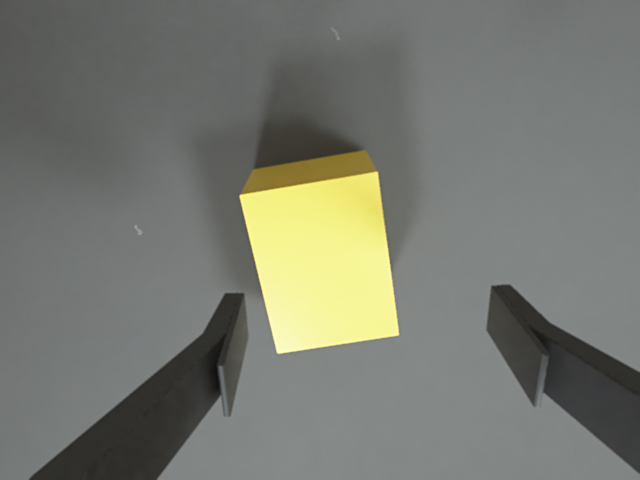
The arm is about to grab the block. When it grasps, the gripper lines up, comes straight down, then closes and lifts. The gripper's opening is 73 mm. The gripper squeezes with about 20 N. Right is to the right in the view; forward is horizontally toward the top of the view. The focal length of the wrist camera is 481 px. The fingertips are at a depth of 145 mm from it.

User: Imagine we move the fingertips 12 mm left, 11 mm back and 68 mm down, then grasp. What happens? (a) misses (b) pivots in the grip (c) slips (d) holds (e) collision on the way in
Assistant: d
